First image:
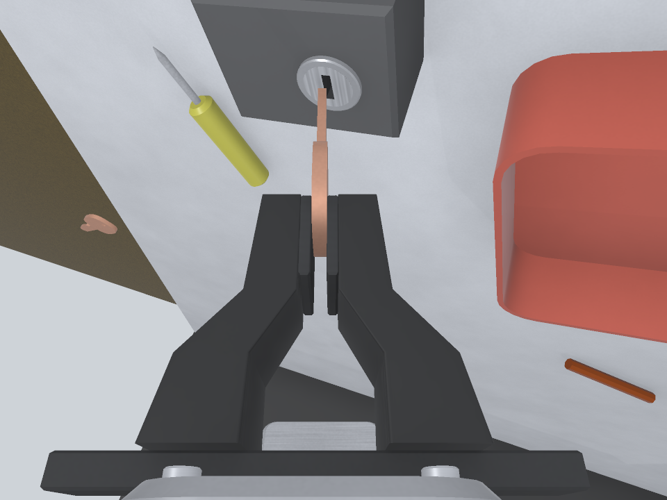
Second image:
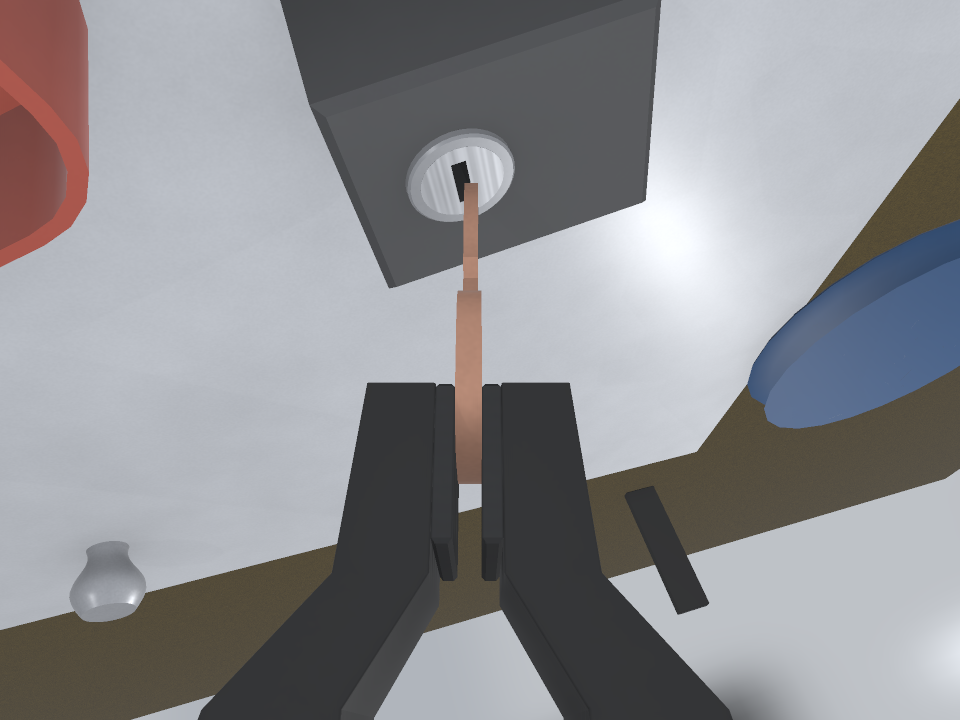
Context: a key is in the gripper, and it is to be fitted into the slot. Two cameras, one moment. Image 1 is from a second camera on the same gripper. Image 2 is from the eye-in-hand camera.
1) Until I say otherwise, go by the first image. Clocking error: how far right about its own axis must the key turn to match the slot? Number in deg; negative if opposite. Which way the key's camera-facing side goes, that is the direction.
-8

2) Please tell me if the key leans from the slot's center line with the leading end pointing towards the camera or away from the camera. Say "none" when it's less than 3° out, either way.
away

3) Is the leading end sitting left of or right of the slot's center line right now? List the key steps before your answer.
Leading end at (322, 92), slot at (327, 87)
Gap along the axis ≈ 1.9 mm
Pushed straight in, it lands at (324, 86)
Its miss has a component of 3.1 px left
Scale that way ≈ 3.75 px/mm
Offset = 3.1 / 3.75 = 0.8 mm
Answer: left

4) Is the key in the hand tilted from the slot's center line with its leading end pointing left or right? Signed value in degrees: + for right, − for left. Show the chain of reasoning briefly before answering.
Leading end at (322, 92)
30 mm back along its center line: (321, 180)
If it were straight, that would be at (284, 182)
The difference has a component of 32.6 px right
At about 4.2 px/mm, that's 32.6 / 4.2 = 7.8 mm
Its tail end leans asin(7.8 / 30) = 15° that way, so its leading end points left
Answer: -15

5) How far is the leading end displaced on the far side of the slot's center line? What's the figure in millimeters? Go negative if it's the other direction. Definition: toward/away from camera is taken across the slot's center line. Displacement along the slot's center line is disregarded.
0.4

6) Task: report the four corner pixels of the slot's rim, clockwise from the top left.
(321, 74), (329, 75), (334, 99), (326, 98)

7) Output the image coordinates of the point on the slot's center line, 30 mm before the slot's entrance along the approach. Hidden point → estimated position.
(290, 176)

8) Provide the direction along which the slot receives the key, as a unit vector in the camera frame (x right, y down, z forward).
[0.30, -0.86, 0.42]

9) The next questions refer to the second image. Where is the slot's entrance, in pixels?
(462, 182)

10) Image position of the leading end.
(471, 188)

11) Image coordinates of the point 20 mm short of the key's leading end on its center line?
(470, 291)

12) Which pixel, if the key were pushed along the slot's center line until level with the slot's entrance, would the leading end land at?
(468, 180)
